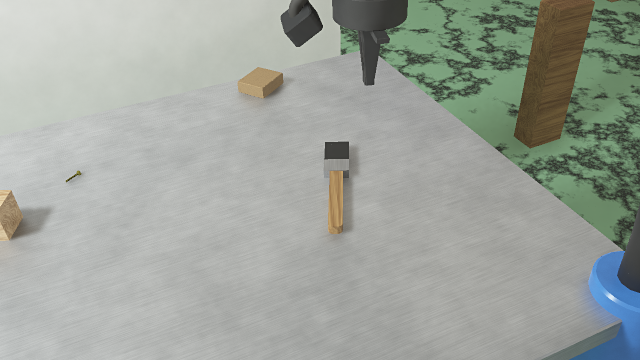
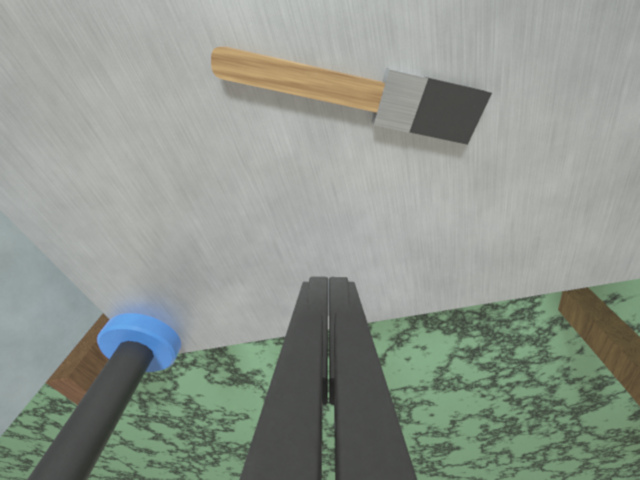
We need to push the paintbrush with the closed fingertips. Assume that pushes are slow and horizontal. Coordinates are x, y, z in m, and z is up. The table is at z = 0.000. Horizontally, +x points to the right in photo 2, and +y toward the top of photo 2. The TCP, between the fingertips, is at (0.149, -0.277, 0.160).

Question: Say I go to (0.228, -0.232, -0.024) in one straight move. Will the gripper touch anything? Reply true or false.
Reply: true
